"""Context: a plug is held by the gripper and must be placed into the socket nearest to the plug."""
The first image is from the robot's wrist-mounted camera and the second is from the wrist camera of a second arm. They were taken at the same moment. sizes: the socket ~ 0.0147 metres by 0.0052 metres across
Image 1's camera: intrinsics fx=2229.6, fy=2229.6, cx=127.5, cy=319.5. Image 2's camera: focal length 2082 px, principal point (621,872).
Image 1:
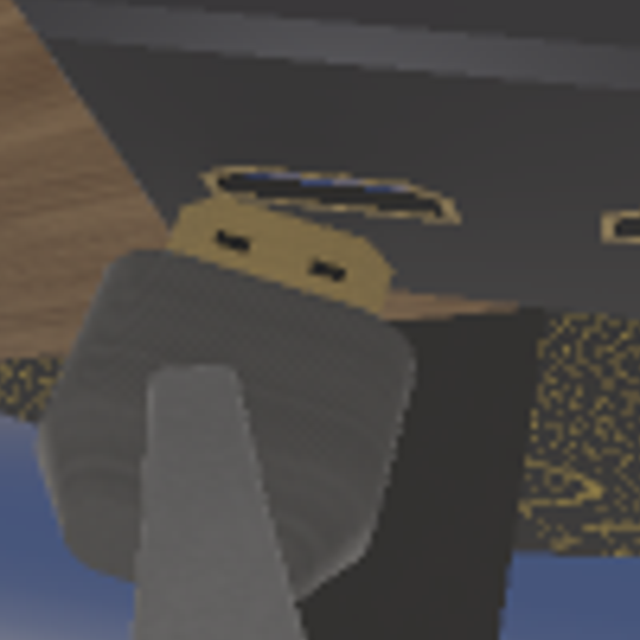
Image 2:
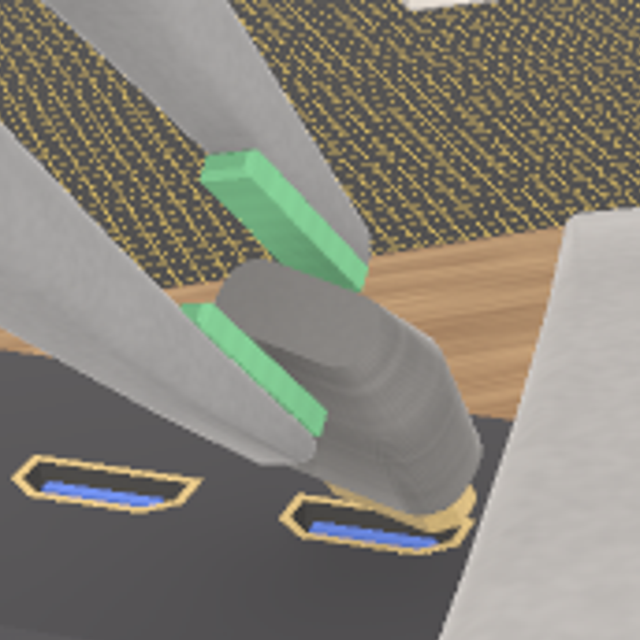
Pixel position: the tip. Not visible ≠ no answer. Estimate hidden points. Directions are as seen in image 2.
(394,492)

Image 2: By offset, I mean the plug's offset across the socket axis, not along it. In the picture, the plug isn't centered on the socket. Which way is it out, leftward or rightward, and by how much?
Rightward, 2.1 mm

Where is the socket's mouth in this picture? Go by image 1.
(327,192)

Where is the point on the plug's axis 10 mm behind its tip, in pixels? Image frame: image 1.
(252,341)

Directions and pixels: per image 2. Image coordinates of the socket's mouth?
(372,526)

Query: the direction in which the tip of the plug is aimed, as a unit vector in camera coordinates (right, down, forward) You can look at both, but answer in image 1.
[0.26, -0.64, 0.72]

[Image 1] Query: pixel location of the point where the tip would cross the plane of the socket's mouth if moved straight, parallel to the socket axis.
(295,190)

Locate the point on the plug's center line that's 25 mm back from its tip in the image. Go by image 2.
(311,337)

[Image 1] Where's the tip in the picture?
(287,240)

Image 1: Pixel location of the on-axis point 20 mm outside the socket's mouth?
(275,496)

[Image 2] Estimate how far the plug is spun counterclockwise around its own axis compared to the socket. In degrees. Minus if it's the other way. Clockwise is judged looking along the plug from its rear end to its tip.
-14

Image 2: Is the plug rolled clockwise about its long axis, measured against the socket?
Yes

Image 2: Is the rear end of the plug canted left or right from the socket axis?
Left

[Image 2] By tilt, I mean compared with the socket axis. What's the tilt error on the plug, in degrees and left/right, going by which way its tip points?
13° right

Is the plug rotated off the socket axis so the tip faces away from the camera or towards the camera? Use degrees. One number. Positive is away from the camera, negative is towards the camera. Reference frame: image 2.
32

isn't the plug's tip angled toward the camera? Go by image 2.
no

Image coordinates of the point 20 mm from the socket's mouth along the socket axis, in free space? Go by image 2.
(357,309)

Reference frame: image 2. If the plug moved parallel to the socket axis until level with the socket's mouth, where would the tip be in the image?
(397,527)
